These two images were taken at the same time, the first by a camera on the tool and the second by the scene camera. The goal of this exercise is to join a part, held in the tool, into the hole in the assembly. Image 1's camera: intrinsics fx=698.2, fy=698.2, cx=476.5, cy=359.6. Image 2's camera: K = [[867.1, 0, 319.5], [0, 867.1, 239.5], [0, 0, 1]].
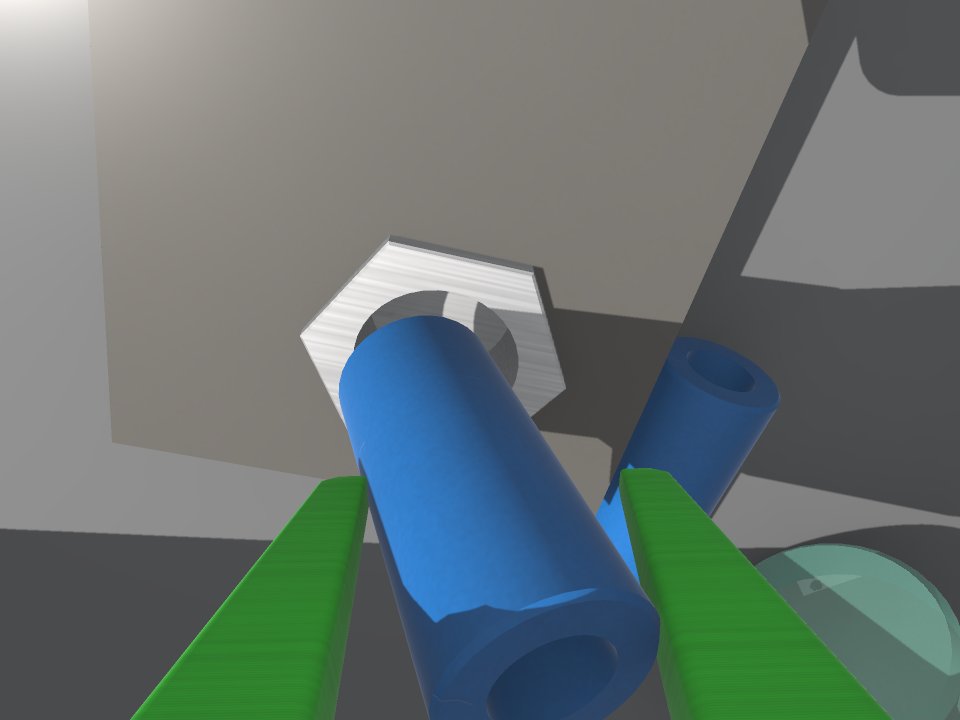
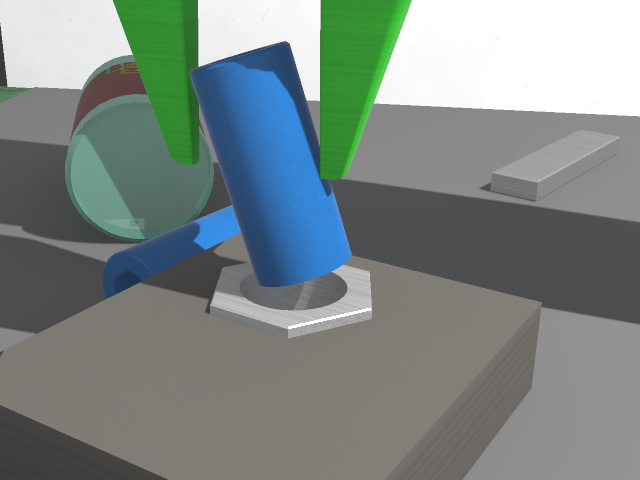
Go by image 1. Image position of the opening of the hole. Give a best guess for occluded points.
x=436, y=364
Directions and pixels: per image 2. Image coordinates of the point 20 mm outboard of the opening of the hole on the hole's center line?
x=294, y=209
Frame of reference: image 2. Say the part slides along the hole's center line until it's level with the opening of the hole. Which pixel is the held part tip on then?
x=303, y=288
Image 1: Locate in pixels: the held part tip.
x=416, y=384
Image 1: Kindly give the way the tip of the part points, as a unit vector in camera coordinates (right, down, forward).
[-0.32, -0.51, 0.80]
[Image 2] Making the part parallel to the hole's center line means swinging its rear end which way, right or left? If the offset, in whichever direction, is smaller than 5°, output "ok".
right
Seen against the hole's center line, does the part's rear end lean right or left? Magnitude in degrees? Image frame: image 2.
left, 17°
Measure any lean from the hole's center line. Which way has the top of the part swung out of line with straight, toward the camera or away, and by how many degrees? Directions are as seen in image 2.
Away from the camera, 7°
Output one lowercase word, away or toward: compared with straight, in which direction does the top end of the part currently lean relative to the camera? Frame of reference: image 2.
away
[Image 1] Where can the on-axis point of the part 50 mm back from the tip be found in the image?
x=543, y=663
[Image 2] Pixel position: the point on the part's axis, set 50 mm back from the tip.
x=241, y=65
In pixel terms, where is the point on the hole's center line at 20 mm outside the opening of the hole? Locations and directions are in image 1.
x=428, y=443
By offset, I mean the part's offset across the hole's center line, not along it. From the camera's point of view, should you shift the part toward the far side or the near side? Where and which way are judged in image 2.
The far side
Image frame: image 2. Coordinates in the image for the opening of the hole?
x=293, y=286
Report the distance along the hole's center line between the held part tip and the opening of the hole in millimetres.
5.6 mm
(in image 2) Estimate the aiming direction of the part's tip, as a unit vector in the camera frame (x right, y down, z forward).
[0.28, 0.93, 0.25]
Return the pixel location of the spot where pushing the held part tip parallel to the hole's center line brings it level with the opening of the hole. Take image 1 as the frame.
x=419, y=364
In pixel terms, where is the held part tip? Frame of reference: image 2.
x=304, y=266
